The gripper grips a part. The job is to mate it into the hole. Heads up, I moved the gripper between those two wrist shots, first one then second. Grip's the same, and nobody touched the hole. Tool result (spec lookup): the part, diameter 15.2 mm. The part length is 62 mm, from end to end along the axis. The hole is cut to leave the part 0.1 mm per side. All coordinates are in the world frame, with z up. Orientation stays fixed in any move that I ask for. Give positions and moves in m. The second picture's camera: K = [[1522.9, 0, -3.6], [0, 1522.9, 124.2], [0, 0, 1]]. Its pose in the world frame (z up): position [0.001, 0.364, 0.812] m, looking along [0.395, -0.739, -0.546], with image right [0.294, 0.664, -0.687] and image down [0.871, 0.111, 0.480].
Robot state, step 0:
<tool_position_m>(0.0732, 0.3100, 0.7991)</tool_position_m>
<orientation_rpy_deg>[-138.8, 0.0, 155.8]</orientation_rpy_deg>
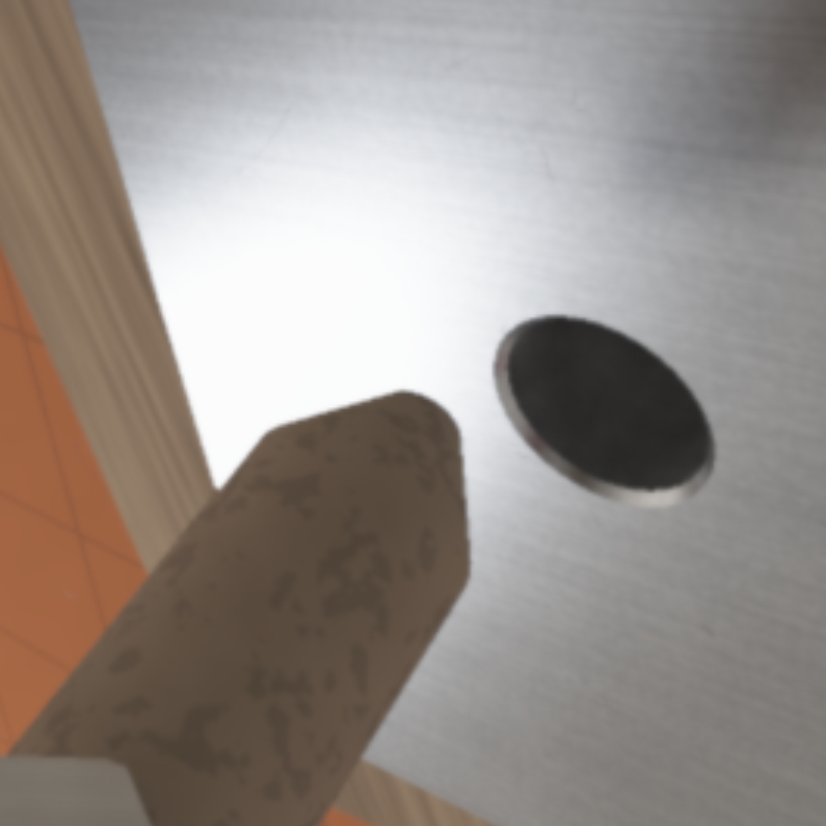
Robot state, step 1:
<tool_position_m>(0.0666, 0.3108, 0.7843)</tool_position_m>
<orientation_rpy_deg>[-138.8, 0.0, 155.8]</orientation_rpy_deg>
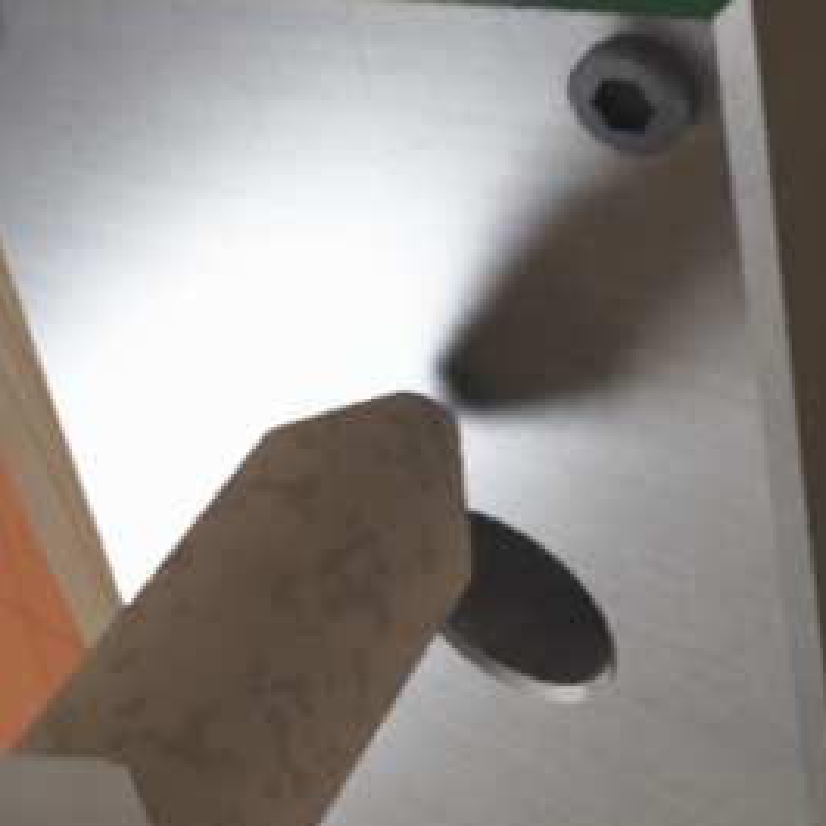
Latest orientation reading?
[-138.8, 0.0, 155.8]
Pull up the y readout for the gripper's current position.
0.3108 m
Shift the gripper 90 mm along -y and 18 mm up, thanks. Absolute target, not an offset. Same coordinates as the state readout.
(0.0666, 0.2208, 0.8023)
